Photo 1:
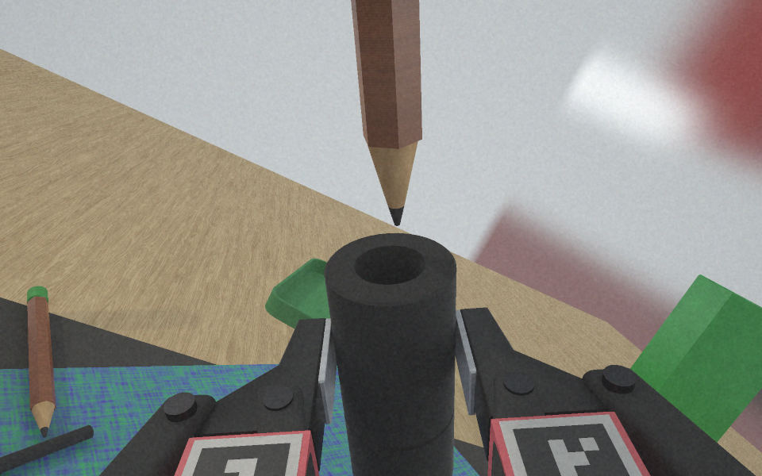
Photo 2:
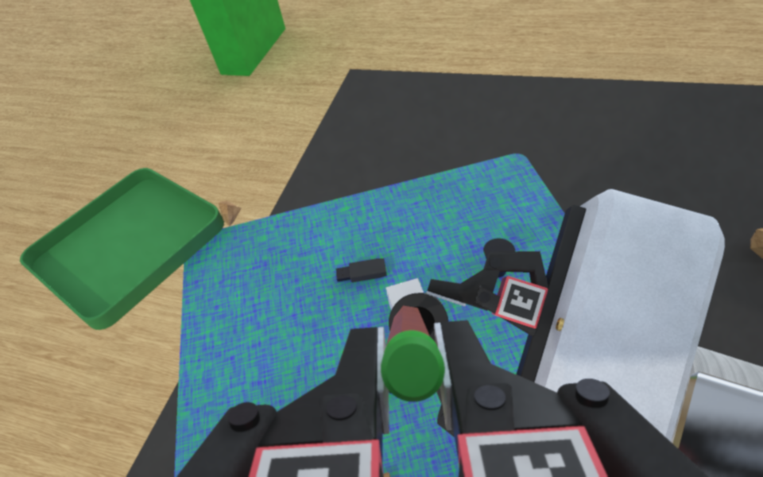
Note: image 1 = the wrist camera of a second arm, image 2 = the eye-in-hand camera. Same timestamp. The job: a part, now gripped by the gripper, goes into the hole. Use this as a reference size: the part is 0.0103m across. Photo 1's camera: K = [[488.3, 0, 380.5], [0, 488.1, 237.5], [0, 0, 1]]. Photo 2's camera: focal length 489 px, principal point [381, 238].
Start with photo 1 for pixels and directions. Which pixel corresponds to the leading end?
[397, 224]

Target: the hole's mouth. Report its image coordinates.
[389, 263]

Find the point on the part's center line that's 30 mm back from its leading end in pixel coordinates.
[387, 55]

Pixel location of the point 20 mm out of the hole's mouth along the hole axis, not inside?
[383, 159]

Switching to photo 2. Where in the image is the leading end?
[408, 315]

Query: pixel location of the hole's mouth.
[418, 323]

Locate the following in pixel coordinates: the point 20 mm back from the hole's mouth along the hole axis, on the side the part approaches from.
[416, 326]

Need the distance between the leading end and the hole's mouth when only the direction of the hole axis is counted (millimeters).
6 mm

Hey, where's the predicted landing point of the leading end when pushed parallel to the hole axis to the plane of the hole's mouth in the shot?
[408, 315]

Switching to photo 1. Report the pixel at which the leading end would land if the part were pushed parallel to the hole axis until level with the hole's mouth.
[398, 250]

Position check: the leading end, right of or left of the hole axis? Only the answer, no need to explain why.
right

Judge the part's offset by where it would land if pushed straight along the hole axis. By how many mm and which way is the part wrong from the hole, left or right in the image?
2 mm right

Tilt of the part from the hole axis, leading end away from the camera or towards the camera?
away

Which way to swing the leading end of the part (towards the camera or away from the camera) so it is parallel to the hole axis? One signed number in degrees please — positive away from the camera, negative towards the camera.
-4

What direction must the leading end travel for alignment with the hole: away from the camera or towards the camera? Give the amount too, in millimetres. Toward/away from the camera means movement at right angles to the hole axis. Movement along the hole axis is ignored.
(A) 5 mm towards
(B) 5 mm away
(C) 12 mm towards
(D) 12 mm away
A

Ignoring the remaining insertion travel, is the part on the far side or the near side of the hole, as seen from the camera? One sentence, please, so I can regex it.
It is on the far side.

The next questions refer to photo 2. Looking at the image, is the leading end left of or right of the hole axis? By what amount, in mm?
left, 4 mm

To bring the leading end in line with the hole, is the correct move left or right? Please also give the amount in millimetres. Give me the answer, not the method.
right, 4 mm
